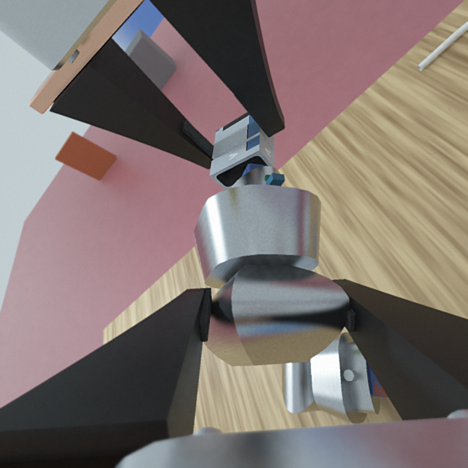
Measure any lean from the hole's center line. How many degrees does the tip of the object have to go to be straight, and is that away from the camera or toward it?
9.5°, away from the camera
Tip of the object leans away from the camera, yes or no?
No
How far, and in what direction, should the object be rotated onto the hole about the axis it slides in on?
36.9 degrees clockwise
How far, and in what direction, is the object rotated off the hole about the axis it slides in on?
36.9 degrees counterclockwise
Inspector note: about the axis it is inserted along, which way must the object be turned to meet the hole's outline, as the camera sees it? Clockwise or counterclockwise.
clockwise
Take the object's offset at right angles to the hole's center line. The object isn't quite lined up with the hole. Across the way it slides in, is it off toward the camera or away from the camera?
toward
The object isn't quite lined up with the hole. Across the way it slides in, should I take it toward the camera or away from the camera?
away
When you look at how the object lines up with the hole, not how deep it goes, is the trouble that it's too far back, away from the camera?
No
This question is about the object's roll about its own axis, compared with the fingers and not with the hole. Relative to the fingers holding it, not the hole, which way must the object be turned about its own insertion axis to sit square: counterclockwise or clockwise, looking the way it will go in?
Counterclockwise
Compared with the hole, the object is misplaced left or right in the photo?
Right
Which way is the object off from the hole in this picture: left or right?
right
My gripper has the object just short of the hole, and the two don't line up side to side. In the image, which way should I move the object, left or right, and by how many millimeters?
Left, 3.5 mm
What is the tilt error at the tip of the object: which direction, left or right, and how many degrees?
Left, 6.9°
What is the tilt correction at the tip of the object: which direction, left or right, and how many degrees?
Right, 6.9°
